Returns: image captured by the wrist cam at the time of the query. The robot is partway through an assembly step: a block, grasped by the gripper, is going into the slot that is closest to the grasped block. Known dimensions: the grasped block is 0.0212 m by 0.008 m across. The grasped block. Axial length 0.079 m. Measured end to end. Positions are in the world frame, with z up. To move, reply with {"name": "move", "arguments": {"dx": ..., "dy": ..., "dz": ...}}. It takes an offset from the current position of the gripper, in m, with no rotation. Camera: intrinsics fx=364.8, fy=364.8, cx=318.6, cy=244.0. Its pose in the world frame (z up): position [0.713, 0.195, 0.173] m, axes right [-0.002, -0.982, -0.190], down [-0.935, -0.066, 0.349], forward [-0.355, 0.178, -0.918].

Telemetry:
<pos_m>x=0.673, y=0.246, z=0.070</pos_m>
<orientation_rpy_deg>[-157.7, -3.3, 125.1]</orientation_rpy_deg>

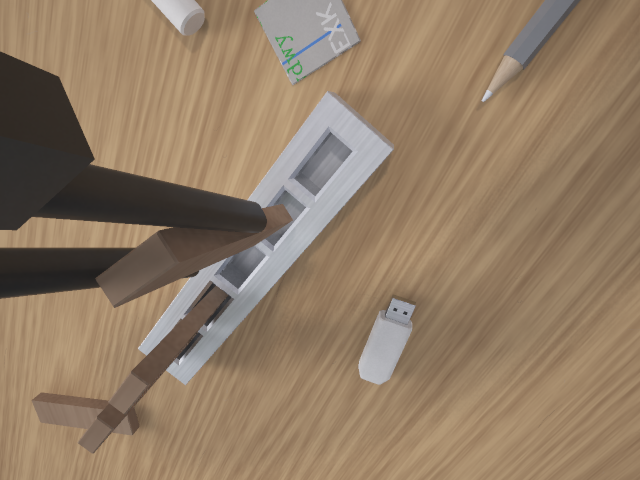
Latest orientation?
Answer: [-157.7, -3.3, 125.1]
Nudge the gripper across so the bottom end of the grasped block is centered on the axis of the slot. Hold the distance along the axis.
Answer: {"name": "move", "arguments": {"dx": -0.001, "dy": -0.001, "dz": 0.000}}
